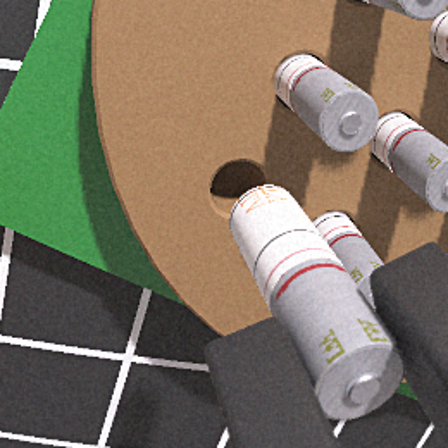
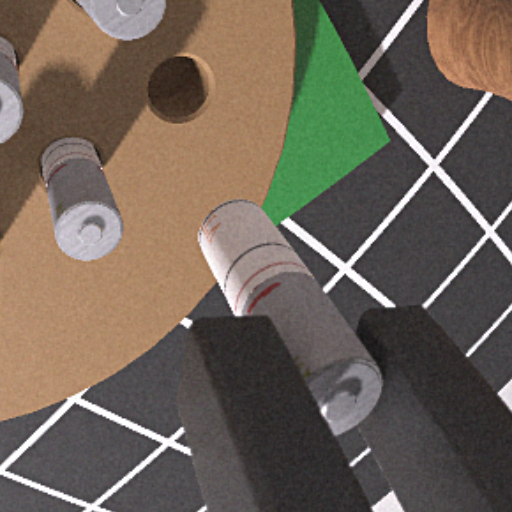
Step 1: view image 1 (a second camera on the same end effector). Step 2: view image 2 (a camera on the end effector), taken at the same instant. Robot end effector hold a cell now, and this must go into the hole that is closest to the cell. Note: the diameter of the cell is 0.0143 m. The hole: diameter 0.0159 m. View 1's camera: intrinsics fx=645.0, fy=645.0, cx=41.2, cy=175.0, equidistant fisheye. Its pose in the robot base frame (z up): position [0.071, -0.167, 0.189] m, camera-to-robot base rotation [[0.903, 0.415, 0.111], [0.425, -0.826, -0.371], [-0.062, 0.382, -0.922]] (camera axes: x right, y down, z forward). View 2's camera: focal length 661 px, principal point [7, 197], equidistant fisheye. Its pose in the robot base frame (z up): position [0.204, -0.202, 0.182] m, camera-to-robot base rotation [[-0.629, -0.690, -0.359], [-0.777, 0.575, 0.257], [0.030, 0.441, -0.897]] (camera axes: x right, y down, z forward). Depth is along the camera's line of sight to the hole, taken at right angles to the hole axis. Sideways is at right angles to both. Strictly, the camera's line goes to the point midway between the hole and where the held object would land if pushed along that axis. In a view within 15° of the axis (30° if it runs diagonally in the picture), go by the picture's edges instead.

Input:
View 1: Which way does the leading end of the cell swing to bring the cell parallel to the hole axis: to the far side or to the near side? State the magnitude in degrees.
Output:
3° to the far side

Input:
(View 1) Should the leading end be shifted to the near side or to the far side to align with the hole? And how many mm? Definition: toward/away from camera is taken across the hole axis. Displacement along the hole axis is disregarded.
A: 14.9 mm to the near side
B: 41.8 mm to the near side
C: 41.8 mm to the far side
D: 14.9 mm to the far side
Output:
D

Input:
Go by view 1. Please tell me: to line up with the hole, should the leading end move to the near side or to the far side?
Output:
far side

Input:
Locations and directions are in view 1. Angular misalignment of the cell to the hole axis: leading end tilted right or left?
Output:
left

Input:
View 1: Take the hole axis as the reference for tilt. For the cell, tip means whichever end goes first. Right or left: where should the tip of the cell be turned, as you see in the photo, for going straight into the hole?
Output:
right
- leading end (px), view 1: [262, 217]
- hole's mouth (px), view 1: [239, 189]
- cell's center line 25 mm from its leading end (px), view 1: [305, 285]
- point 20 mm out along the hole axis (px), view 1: [257, 223]
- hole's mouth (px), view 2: [180, 88]
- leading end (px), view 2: [233, 231]
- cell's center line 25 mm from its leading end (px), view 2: [277, 301]
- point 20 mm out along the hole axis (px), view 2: [204, 115]
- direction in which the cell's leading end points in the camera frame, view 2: [0.01, -0.40, 0.92]
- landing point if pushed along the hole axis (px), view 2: [175, 146]
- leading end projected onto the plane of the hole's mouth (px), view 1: [220, 142]

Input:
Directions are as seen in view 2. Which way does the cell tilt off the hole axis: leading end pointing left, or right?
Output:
right
